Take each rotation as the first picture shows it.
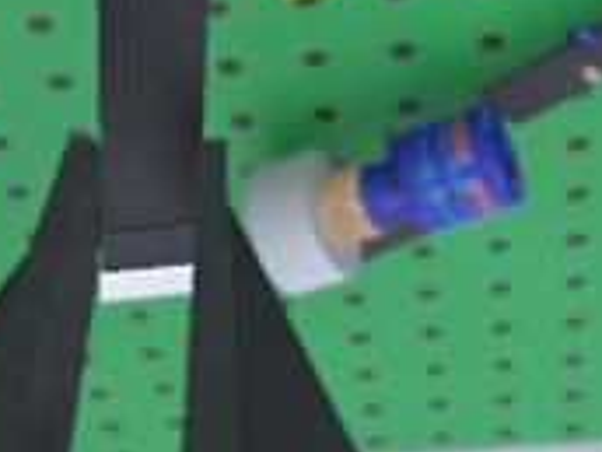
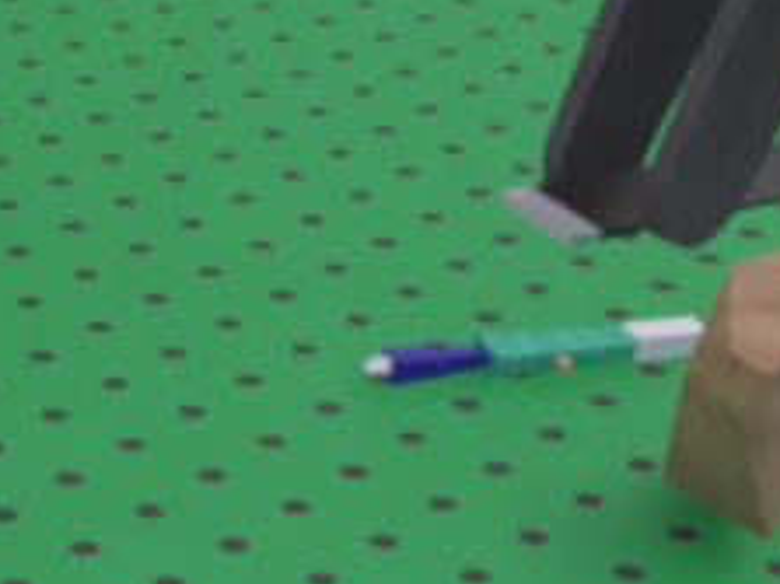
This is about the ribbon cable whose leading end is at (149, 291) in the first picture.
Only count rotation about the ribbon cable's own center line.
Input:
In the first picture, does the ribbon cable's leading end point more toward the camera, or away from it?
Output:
Away

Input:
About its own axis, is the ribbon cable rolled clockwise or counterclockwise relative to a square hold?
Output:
Counterclockwise
